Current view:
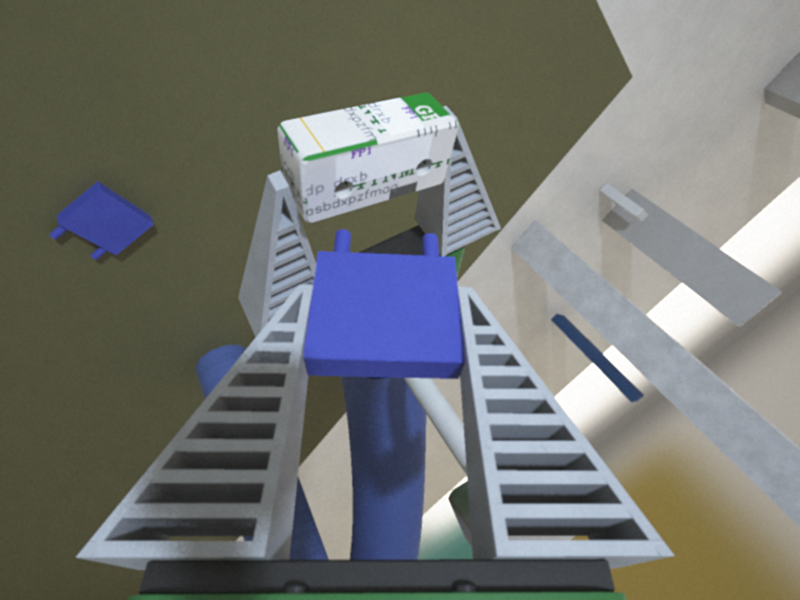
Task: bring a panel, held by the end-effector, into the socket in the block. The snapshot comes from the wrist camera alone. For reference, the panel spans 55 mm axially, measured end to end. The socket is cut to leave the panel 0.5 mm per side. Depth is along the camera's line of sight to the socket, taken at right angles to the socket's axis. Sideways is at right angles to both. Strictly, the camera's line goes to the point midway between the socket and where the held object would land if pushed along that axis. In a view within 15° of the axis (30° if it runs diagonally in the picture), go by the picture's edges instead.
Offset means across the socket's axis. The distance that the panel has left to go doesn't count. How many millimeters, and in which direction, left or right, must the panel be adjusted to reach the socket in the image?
11.9 mm, right

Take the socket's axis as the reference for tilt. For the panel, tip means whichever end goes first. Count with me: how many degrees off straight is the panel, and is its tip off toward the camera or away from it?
17.5 degrees, away from the camera.

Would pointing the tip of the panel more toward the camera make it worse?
No

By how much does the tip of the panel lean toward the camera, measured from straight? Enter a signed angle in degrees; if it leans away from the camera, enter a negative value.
-17.5°

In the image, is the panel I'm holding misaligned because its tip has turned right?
Yes

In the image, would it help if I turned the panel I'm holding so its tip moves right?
No

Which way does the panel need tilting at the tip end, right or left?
Left

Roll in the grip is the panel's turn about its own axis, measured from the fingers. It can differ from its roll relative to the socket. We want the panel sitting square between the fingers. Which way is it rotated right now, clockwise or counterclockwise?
Right now it's rotated clockwise, by 1.9°.

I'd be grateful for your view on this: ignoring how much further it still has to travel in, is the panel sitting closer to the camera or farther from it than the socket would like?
farther

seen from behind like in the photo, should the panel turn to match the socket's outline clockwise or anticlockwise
clockwise

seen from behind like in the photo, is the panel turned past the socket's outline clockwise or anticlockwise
anticlockwise
